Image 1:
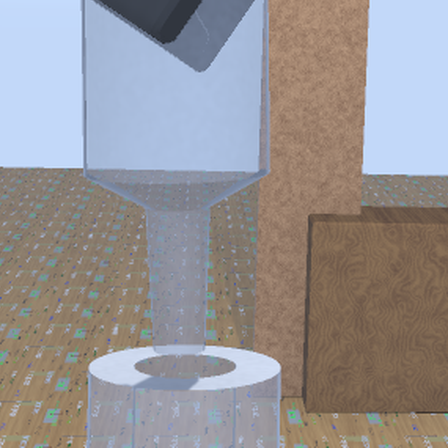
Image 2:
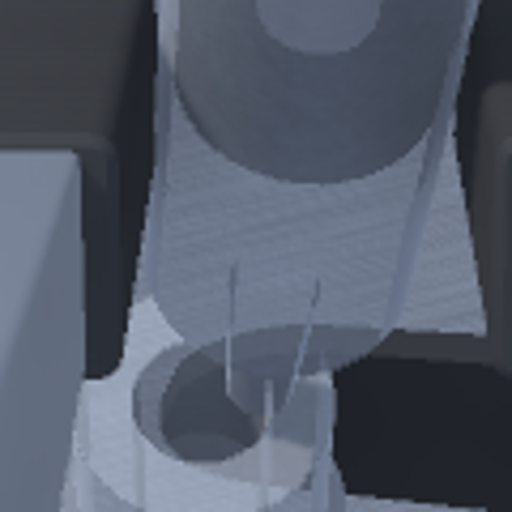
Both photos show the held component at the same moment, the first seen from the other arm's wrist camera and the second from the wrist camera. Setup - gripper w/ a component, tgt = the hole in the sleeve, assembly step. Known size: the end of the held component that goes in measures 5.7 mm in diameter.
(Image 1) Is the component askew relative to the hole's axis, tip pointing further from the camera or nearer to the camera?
further
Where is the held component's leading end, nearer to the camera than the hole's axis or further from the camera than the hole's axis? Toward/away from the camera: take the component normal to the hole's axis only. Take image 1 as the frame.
nearer
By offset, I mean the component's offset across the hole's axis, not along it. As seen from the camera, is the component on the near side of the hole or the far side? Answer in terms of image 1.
near
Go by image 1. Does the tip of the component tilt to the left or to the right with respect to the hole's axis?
right
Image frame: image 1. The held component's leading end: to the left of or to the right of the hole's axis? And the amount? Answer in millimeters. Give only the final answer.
left, 0.6 mm
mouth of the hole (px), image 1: (185, 365)
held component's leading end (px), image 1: (179, 348)
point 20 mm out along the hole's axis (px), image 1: (189, 150)
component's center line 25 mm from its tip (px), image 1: (176, 69)
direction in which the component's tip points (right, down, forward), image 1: [0.01, 1.00, 0.01]
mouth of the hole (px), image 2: (202, 400)
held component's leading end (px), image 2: (259, 384)
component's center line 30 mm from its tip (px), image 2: (299, 123)
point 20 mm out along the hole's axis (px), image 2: (202, 231)
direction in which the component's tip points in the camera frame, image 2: [-0.07, 0.64, 0.76]
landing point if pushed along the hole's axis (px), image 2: (259, 402)
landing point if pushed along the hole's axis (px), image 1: (178, 375)
